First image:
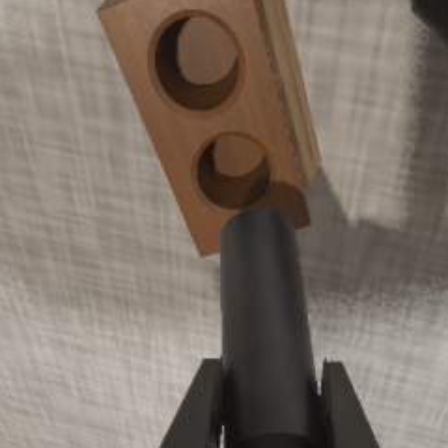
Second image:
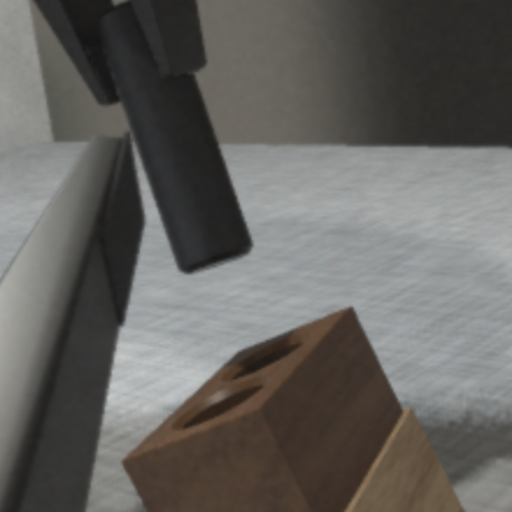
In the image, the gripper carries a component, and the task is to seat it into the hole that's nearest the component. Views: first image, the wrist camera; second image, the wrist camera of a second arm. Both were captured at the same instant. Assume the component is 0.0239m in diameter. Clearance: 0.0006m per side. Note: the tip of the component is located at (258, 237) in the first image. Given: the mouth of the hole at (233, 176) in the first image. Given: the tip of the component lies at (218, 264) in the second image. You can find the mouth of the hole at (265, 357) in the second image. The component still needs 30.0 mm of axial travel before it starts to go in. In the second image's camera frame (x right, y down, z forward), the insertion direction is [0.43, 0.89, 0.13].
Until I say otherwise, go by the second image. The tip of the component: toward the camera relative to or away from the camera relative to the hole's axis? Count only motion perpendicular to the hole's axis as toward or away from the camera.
away
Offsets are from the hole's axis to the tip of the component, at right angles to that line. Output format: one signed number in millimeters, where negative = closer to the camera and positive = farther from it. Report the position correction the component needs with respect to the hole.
-10
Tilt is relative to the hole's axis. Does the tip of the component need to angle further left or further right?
Further right
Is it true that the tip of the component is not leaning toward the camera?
No
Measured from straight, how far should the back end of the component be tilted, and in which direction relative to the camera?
8°, toward the camera
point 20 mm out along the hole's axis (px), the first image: (234, 201)
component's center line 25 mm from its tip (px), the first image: (262, 293)
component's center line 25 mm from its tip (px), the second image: (191, 186)
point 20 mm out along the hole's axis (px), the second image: (235, 297)
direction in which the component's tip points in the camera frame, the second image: [0.33, 0.94, -0.03]
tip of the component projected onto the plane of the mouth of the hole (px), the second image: (262, 352)
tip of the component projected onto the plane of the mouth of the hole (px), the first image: (254, 196)
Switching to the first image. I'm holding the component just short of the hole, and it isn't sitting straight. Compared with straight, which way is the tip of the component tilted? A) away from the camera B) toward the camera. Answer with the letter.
B
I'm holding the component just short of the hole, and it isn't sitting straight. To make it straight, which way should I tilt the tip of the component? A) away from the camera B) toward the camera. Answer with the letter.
A
